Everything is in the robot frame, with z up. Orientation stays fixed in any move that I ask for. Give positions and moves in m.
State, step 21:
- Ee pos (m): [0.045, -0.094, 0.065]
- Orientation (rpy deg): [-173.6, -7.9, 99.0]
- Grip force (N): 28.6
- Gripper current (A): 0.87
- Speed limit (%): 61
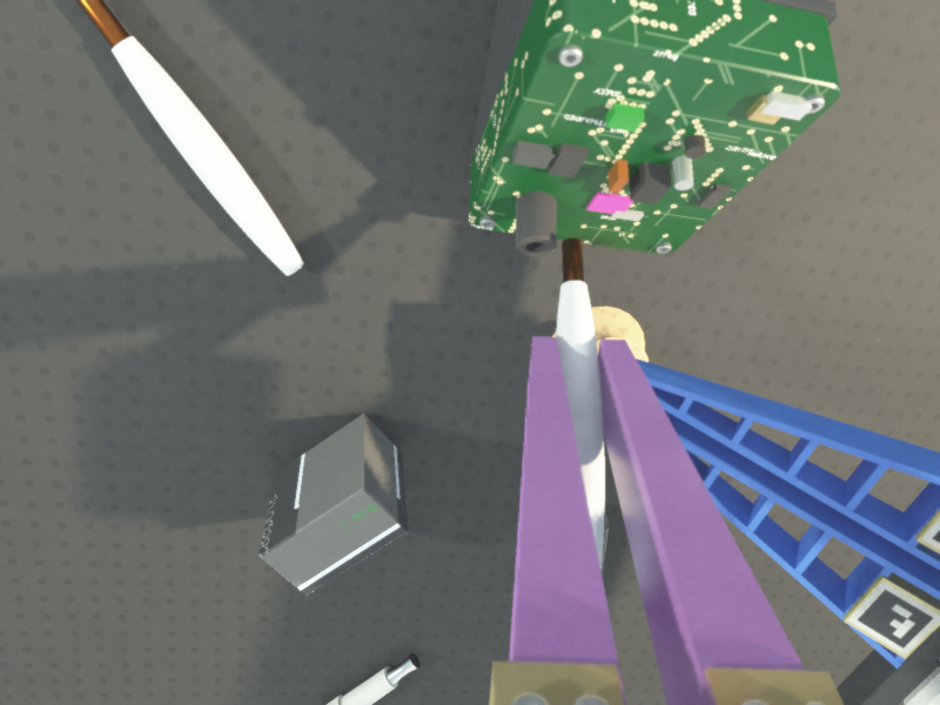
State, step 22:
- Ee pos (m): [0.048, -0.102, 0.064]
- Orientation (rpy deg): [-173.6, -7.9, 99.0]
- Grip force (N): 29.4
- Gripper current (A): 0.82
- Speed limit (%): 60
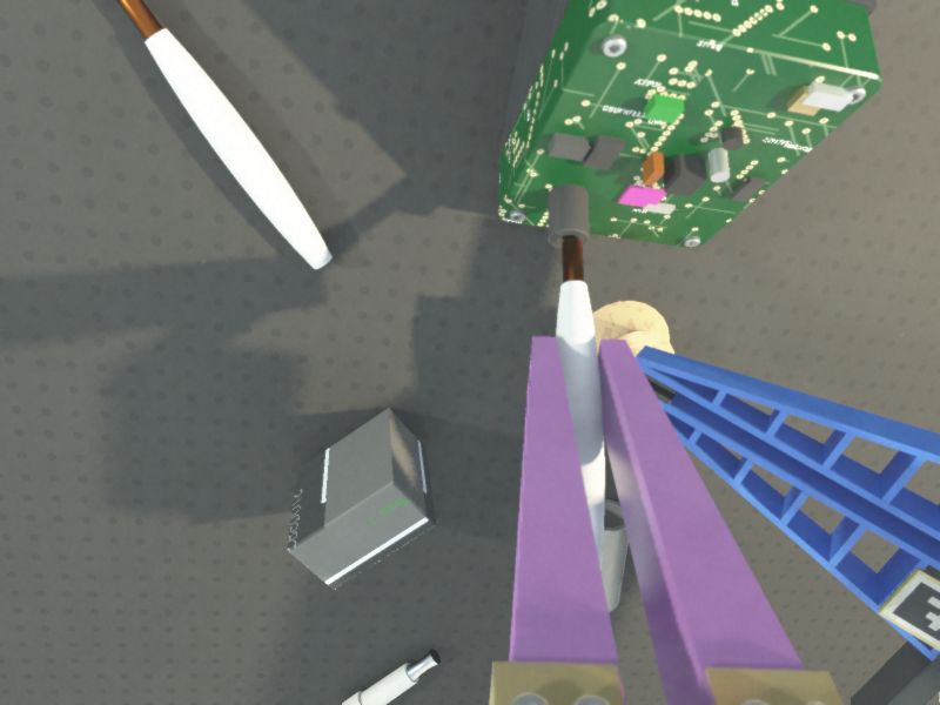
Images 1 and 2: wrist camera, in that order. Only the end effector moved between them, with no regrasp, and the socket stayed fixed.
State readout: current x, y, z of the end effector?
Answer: [0.048, -0.102, 0.064]
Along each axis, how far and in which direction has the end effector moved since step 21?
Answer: [0.003, -0.008, -0.001]
